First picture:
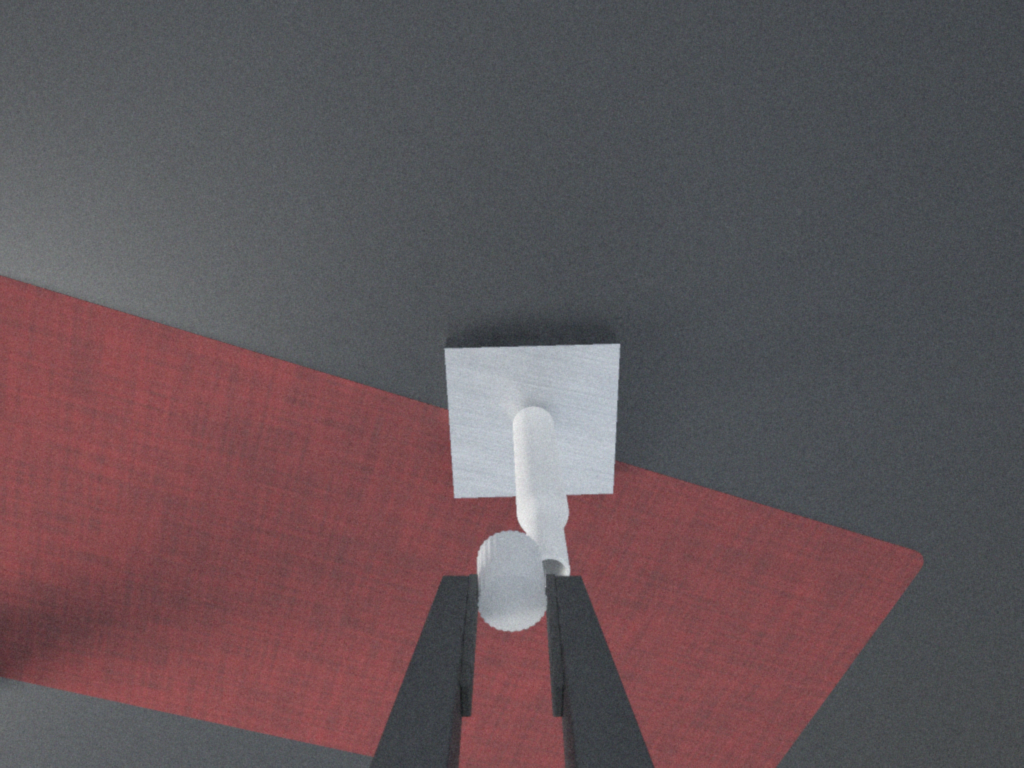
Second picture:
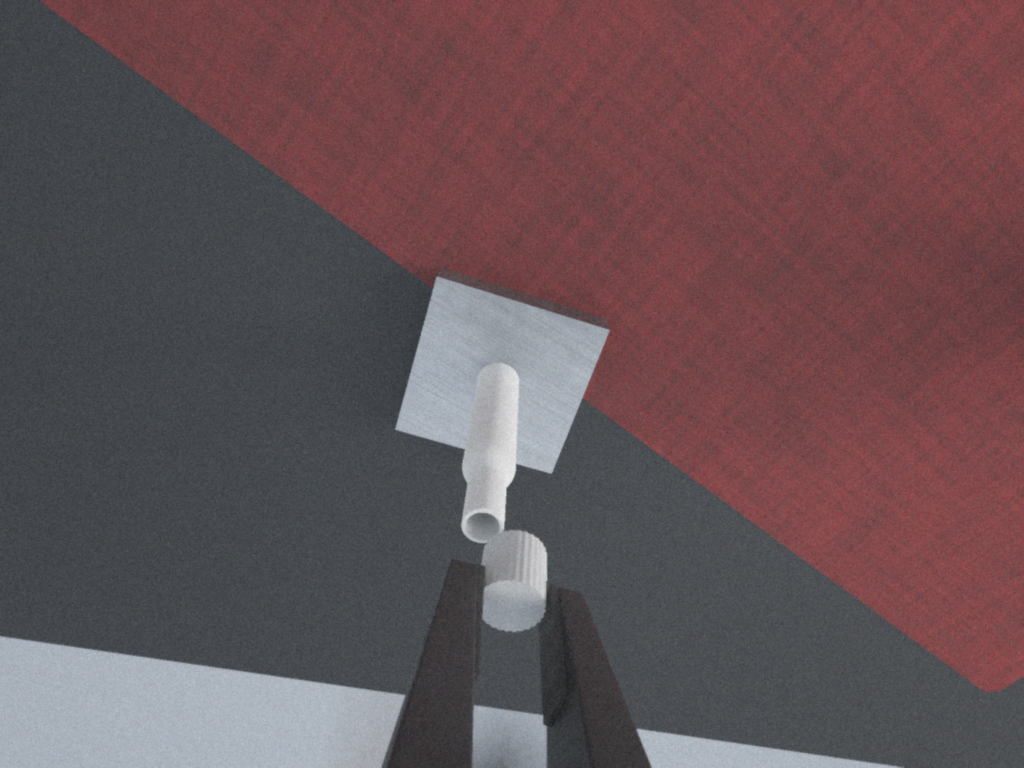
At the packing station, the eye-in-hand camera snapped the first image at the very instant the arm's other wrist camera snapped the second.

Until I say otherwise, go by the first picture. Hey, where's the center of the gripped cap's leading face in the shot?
(509, 557)
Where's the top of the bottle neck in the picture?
(549, 572)
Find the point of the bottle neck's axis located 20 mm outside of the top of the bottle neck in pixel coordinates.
(555, 626)
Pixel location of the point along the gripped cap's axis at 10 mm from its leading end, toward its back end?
(511, 581)
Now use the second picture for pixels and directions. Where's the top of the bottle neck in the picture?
(482, 526)
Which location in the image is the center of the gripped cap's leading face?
(515, 555)
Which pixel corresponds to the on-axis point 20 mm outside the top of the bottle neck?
(476, 579)
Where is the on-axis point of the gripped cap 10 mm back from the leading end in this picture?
(512, 581)
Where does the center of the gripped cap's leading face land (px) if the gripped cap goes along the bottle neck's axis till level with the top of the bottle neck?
(515, 553)
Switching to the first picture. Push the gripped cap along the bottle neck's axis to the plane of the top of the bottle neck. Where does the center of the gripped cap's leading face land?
(509, 556)
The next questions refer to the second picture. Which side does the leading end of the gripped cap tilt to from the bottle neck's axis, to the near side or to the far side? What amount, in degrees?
near side, 1.3°
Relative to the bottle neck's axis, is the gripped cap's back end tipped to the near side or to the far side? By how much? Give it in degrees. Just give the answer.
far side, 1.3°
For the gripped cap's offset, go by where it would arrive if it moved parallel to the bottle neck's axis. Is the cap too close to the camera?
No.
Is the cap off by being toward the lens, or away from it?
Away from the lens, 8.4 mm.
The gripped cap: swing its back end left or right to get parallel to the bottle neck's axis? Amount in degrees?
right, 1.9°
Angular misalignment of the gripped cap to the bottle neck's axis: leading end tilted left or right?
right
